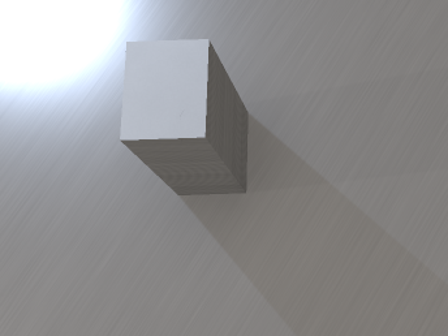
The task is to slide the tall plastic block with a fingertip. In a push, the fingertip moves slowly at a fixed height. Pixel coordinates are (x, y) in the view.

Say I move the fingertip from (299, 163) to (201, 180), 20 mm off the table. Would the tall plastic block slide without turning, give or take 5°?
No
